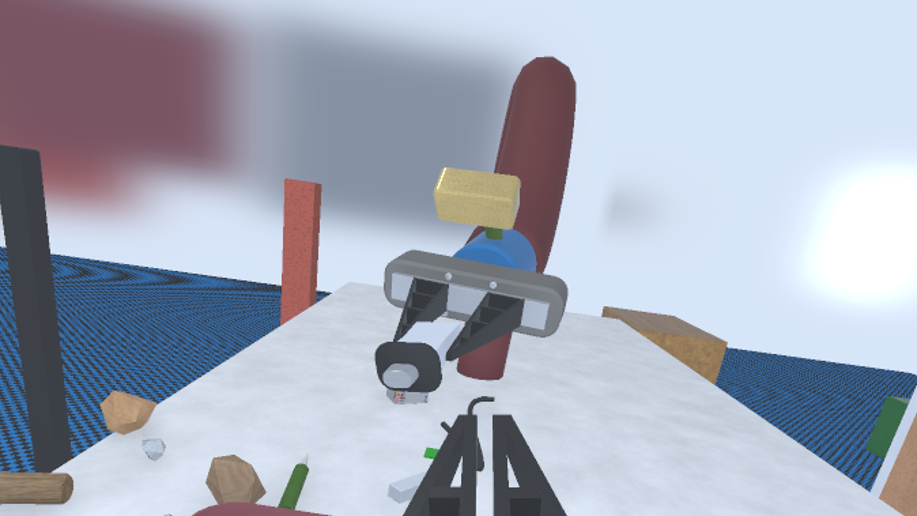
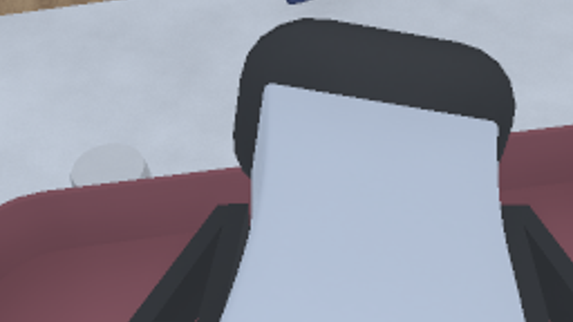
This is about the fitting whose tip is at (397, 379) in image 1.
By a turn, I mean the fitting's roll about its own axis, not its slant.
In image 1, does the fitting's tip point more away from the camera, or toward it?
toward
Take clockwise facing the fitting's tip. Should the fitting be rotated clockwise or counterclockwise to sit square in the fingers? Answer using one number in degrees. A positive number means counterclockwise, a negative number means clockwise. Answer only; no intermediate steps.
-11
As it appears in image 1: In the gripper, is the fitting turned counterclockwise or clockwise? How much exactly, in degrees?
11 degrees counterclockwise
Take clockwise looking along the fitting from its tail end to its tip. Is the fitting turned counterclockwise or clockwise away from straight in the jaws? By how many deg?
11 degrees clockwise
